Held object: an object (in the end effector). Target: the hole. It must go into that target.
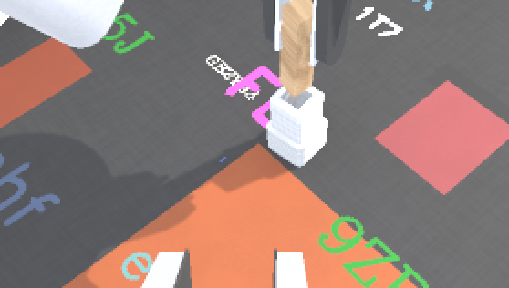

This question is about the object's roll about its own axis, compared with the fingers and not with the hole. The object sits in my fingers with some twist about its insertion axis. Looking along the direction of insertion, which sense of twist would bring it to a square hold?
Counterclockwise

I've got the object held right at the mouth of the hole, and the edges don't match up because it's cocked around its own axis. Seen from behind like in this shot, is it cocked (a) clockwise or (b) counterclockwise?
a

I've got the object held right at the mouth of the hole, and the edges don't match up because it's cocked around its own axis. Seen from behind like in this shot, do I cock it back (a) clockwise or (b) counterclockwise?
b

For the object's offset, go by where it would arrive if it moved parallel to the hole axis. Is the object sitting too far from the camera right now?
Yes

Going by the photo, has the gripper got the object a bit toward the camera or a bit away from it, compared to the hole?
A bit away from the camera, 3 mm.

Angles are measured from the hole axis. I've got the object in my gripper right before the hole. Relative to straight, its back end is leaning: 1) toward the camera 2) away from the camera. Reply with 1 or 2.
1

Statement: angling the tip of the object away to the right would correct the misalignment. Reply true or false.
true

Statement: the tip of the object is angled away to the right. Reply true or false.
false
